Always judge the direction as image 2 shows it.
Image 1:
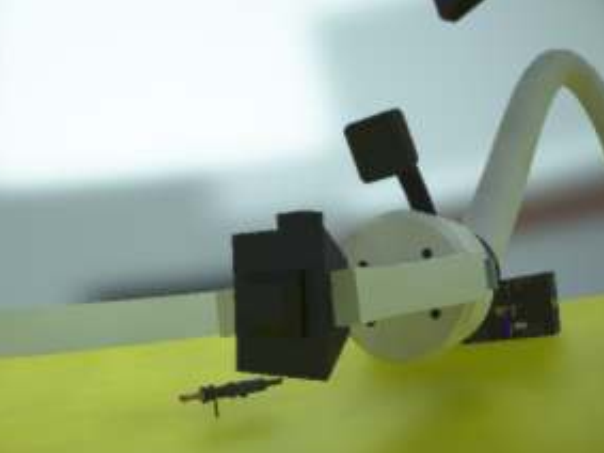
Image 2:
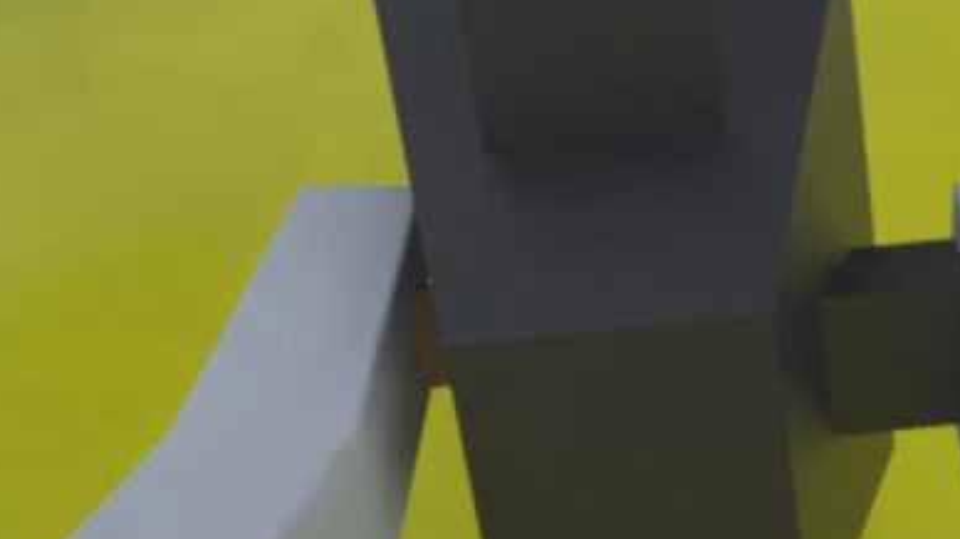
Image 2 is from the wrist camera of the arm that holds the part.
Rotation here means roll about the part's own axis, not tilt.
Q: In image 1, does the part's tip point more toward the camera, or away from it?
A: toward
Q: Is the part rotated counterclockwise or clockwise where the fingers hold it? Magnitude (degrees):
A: 6° counterclockwise
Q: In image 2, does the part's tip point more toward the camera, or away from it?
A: away
